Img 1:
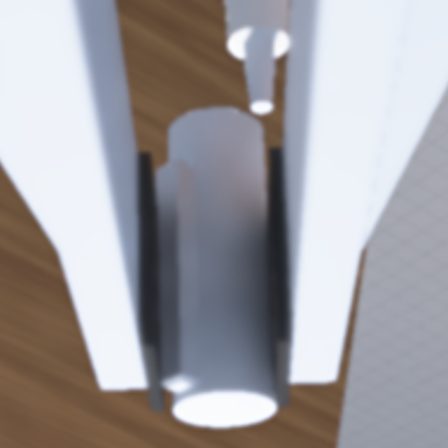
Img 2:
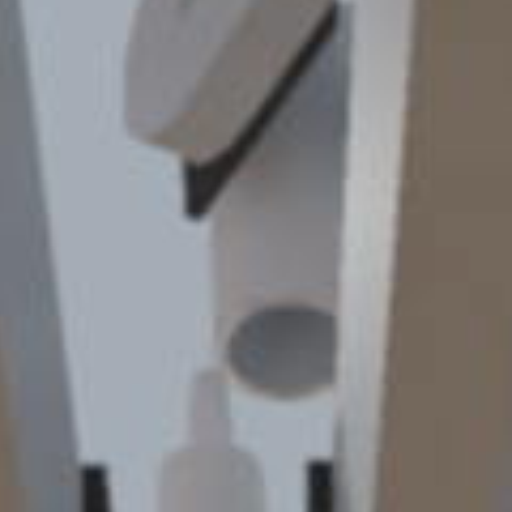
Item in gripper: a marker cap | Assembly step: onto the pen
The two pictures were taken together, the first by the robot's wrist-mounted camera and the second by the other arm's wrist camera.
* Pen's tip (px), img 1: [261, 107]
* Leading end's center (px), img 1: [215, 130]
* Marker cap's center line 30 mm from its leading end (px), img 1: [224, 397]
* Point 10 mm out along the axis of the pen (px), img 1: [265, 190]
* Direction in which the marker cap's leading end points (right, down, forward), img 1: [-0.04, -0.93, 0.37]
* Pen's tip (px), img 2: [208, 379]
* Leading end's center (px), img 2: [289, 350]
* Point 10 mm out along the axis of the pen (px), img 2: [206, 265]
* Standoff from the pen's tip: 3.4 mm
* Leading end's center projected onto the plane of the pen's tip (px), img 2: [290, 390]
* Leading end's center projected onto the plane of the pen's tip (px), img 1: [214, 101]

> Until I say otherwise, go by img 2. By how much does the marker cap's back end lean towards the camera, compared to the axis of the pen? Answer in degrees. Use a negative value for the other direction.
0

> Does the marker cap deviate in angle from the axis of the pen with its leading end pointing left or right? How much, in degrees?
0°

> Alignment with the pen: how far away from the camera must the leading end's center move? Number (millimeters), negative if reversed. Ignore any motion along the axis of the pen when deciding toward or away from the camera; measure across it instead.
-1.2

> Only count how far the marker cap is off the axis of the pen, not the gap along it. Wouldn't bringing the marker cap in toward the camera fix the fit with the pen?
Yes
